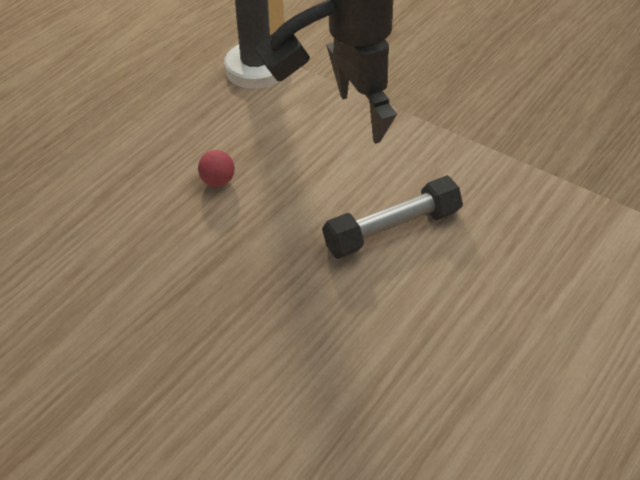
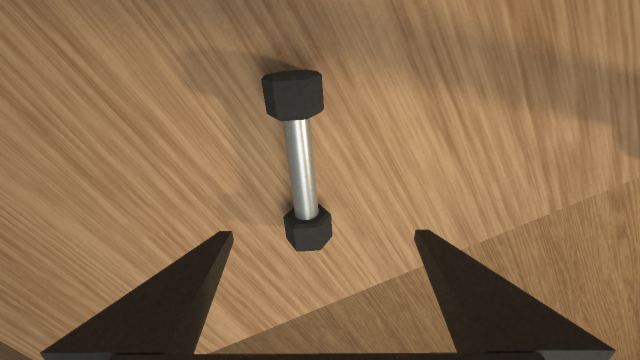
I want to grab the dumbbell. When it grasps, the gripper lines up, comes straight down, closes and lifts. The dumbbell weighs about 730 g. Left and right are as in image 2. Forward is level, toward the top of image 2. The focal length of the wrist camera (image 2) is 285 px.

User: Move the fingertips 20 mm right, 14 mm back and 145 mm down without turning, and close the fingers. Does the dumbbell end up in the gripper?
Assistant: No.

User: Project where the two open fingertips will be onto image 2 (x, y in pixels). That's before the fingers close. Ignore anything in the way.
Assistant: [301, 146] and [387, 145]

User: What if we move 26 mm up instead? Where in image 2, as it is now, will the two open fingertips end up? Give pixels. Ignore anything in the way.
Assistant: [212, 281] and [436, 280]

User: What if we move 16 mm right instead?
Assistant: [271, 235] and [453, 233]

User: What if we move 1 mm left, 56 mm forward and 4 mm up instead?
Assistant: [202, 104] and [442, 101]

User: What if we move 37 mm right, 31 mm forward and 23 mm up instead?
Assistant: [320, 201] and [575, 198]

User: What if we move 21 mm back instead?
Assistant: [239, 272] and [407, 271]

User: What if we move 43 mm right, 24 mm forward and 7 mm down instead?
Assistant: [335, 177] and [525, 175]

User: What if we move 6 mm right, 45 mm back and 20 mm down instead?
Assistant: [264, 277] and [402, 276]

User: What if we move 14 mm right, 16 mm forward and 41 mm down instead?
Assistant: [275, 163] and [422, 161]
